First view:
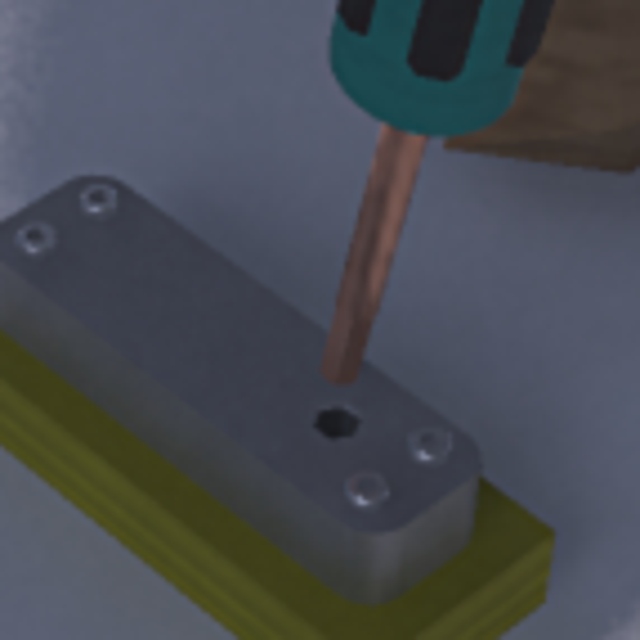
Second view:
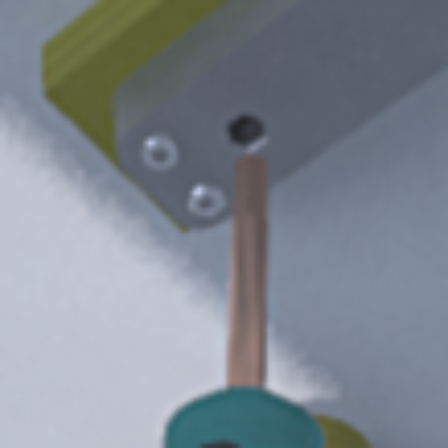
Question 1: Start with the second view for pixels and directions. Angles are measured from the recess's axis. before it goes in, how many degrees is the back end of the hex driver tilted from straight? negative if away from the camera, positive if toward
-6°

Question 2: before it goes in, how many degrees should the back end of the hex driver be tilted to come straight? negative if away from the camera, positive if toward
+6°

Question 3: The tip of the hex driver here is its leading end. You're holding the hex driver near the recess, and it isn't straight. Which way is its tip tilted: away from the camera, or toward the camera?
toward

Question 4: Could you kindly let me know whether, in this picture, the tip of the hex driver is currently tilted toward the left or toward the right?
The tip is tilted toward the right.

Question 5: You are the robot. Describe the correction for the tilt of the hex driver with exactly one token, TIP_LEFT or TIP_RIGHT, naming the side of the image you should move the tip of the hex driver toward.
TIP_LEFT
